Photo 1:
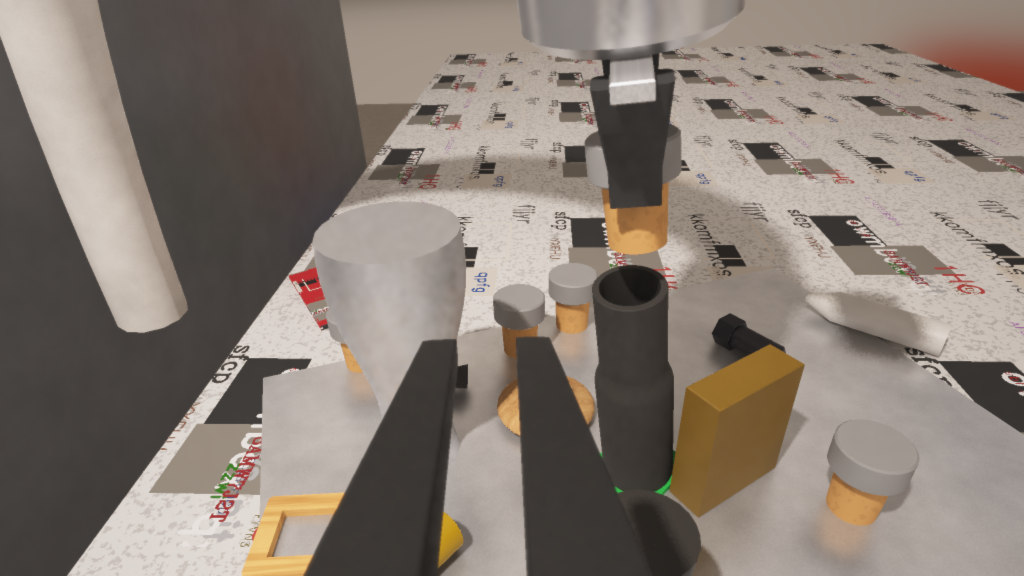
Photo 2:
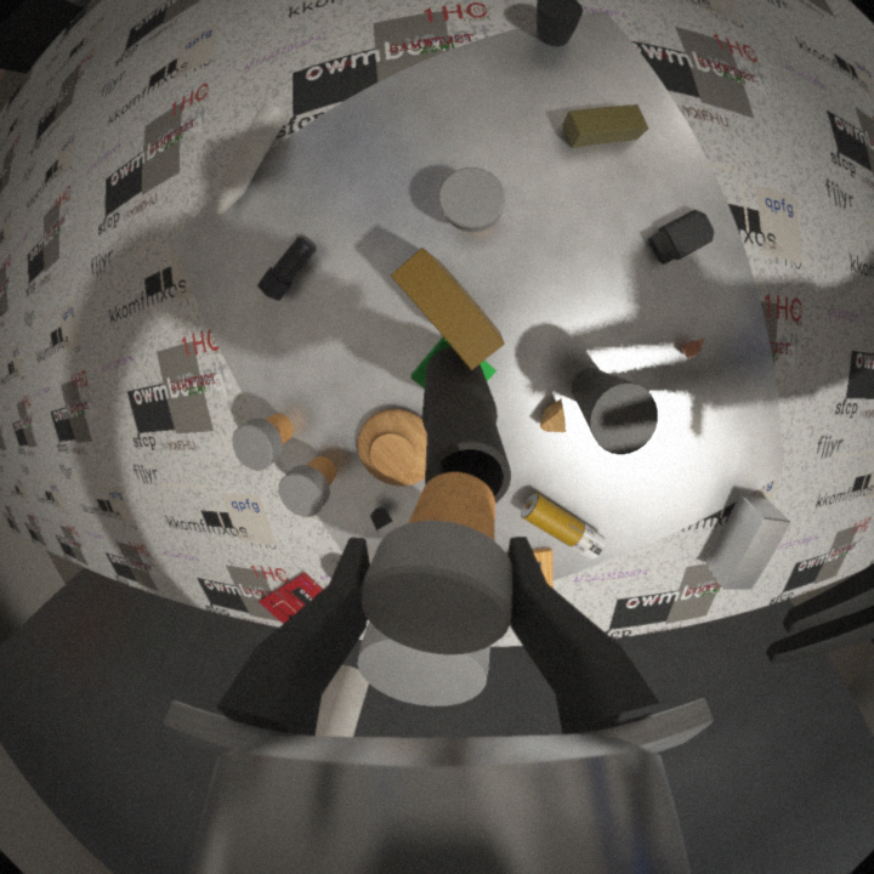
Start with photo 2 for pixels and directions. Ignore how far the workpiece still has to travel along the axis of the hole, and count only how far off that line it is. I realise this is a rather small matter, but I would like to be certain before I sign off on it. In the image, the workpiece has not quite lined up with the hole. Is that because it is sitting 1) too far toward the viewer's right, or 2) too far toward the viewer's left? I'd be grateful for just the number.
2
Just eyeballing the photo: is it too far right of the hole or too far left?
It's too far left.
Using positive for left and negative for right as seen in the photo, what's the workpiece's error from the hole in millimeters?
+4 mm
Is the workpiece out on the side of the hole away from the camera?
No
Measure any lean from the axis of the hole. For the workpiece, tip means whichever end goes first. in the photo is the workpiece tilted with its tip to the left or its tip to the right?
right
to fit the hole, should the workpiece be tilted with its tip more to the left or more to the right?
left
